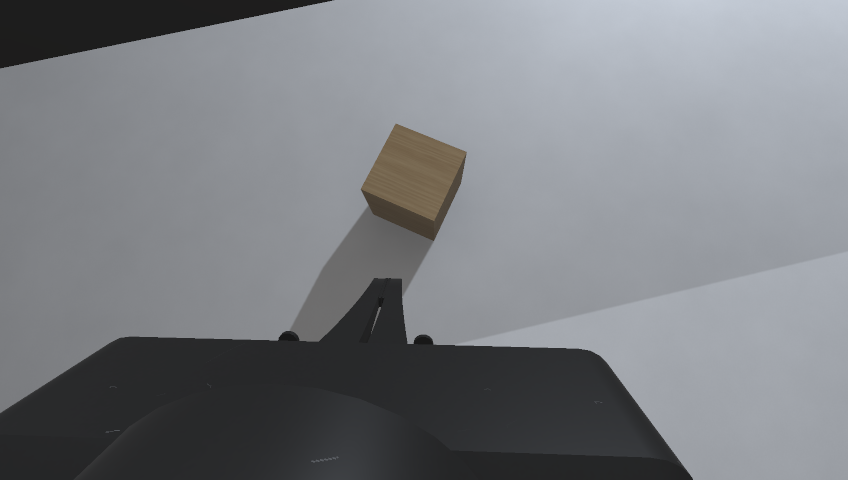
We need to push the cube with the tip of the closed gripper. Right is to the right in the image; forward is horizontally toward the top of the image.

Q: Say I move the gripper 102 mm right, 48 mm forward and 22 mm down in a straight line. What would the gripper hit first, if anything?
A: Nothing
